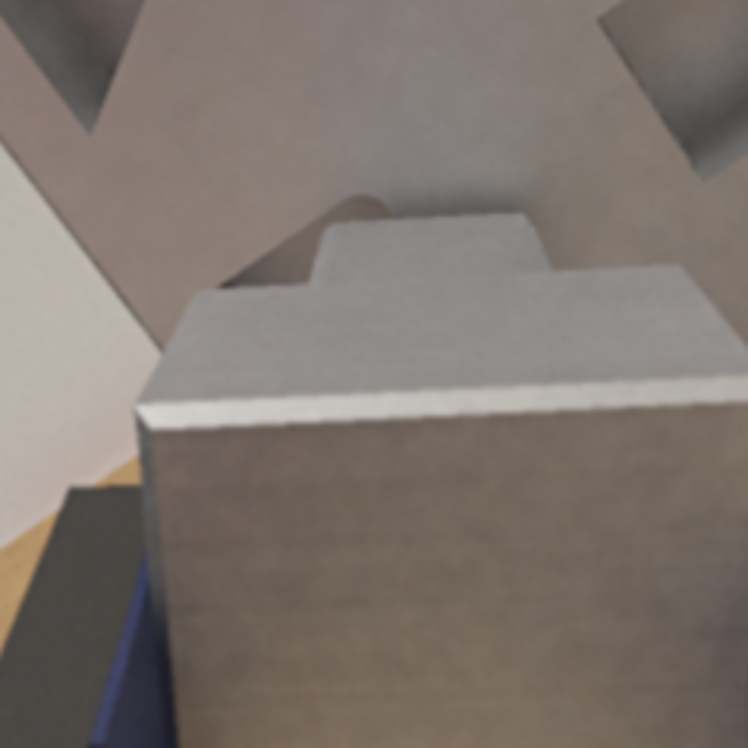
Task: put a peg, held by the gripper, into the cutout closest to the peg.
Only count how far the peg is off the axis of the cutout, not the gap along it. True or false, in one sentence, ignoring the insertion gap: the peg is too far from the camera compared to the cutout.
False, it is not too far from the camera.

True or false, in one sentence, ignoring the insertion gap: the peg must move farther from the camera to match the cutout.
True, it must move farther from the camera.

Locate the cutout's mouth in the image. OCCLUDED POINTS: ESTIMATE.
[326, 318]

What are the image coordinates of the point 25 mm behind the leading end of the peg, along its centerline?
[433, 346]

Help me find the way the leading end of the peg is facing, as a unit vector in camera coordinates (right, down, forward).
[0.07, -0.29, 0.95]

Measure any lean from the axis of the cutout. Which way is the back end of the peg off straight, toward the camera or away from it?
Toward the camera, by 5°.

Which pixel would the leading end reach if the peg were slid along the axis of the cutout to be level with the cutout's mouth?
[430, 281]

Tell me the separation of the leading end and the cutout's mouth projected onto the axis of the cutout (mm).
5 mm

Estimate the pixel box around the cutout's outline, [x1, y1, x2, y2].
[181, 181, 472, 447]

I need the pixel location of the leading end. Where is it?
[429, 294]

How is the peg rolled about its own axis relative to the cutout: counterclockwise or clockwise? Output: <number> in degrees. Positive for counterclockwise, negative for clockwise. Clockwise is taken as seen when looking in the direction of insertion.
-32

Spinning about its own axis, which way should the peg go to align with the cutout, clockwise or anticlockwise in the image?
It should go anticlockwise.
